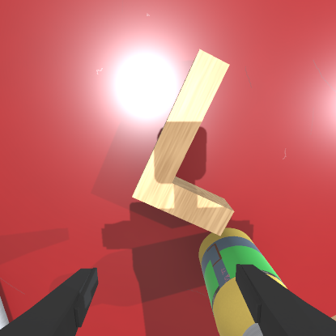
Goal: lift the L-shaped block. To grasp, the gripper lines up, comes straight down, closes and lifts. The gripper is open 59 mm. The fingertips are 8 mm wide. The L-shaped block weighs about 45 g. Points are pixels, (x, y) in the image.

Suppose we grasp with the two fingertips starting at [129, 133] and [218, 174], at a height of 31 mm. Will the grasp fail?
Yes
